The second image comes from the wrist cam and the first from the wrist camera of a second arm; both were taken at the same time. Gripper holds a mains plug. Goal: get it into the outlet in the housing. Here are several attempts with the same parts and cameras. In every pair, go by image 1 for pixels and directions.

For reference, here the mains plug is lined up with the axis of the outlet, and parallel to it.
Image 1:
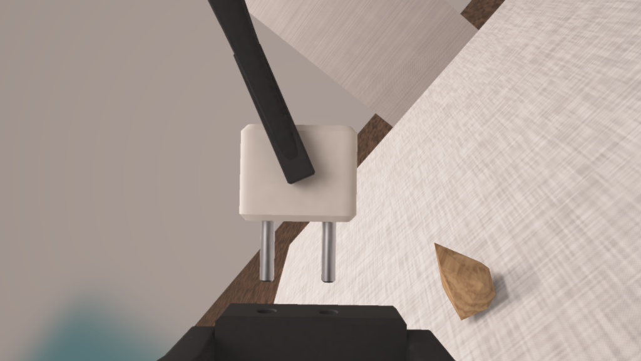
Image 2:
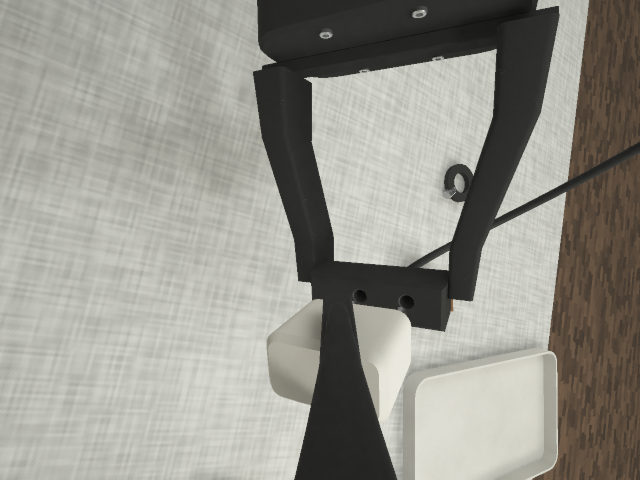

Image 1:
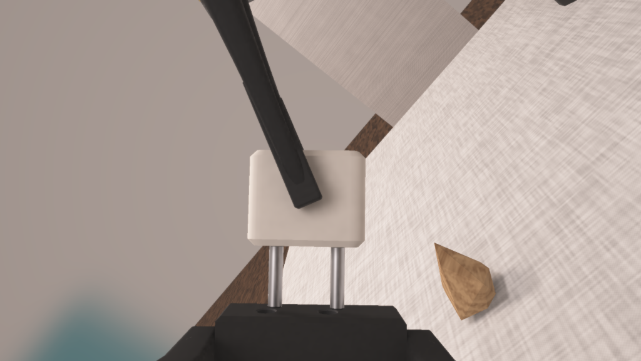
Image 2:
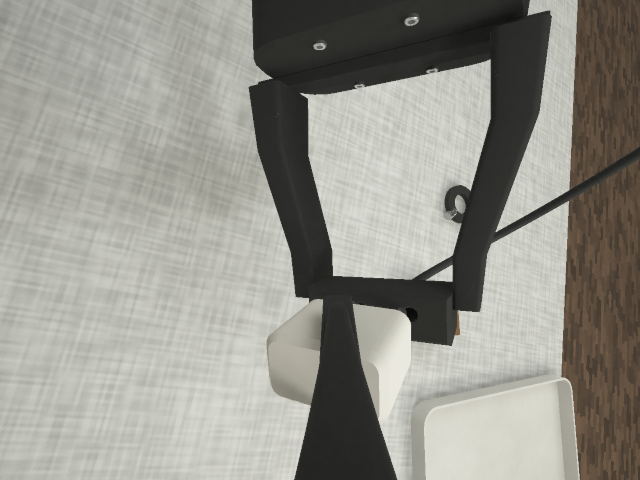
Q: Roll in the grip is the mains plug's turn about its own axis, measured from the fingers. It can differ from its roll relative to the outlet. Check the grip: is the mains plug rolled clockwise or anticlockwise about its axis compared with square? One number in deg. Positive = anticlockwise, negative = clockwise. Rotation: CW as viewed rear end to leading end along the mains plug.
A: 0
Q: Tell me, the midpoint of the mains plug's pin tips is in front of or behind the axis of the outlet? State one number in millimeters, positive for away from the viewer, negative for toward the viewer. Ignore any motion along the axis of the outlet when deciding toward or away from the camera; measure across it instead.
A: -2.0
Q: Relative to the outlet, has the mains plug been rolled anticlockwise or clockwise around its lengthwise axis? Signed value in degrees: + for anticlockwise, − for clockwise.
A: -3
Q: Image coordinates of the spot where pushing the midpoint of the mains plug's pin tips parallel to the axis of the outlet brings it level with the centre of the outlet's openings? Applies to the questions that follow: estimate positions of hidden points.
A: (305, 313)

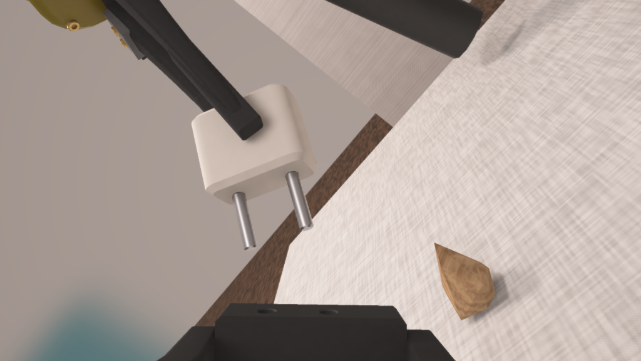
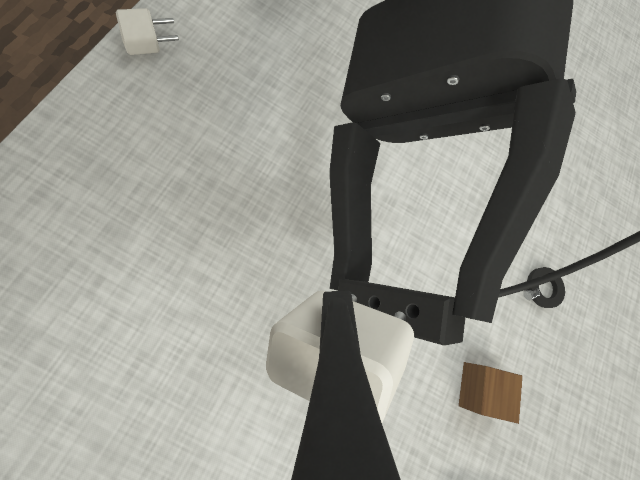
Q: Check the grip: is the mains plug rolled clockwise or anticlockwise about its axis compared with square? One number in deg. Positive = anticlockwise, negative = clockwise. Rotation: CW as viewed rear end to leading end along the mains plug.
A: -14
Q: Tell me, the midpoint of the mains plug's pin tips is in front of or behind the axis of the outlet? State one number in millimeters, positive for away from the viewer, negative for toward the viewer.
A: -0.4
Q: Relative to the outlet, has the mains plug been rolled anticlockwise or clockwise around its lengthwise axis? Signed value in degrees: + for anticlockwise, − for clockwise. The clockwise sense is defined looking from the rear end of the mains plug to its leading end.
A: -14
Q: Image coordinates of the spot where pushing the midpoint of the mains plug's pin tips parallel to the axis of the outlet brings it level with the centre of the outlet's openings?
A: (277, 311)
